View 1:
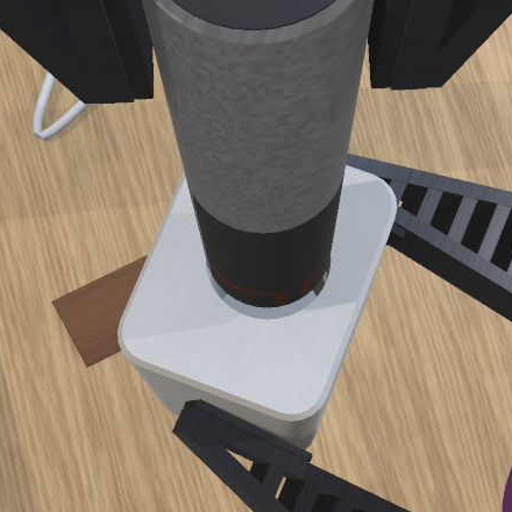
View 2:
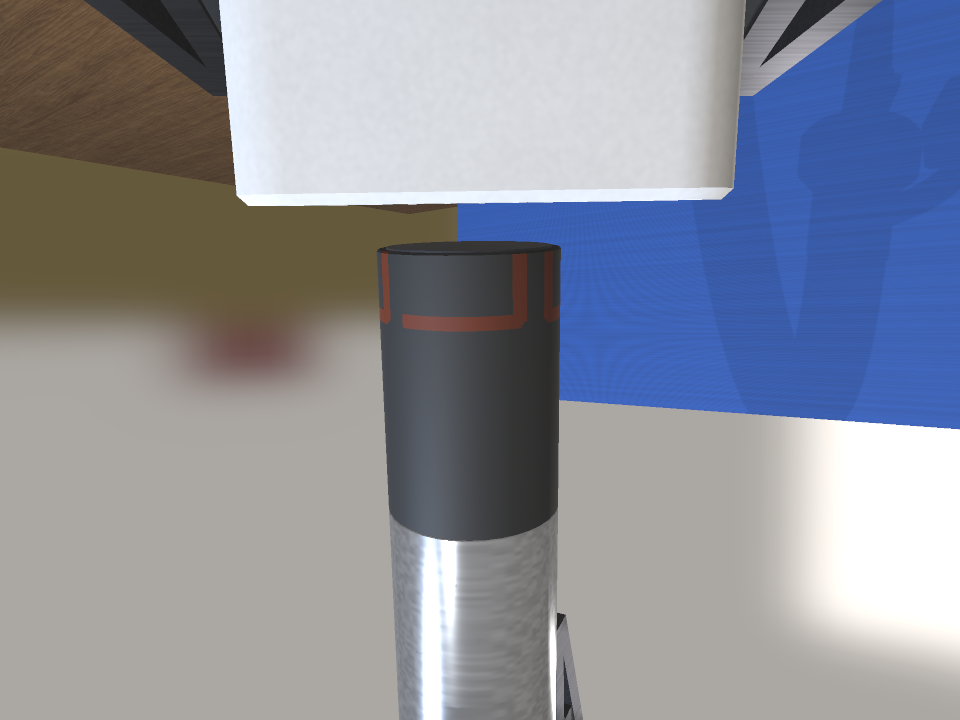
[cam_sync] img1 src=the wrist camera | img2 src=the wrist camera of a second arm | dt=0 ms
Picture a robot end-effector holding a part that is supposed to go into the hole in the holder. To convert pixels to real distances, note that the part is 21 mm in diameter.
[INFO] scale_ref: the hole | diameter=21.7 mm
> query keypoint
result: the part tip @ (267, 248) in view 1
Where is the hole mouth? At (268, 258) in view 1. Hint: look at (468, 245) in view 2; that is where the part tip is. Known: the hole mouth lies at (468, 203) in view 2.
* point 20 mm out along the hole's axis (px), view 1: (266, 210)
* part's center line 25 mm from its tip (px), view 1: (265, 179)
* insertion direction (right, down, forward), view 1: [0.03, 0.16, 0.99]
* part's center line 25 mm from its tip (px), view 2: (472, 451)
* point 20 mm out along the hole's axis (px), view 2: (472, 374)
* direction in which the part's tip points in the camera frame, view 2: [-0.01, -0.97, -0.22]
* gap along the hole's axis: 4.7 mm
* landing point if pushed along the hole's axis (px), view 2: (468, 203)
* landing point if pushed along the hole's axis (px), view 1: (268, 258)

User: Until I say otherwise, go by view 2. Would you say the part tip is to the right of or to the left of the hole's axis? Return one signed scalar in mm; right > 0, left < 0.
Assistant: -0.1

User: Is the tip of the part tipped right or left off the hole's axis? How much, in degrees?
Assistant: 0°
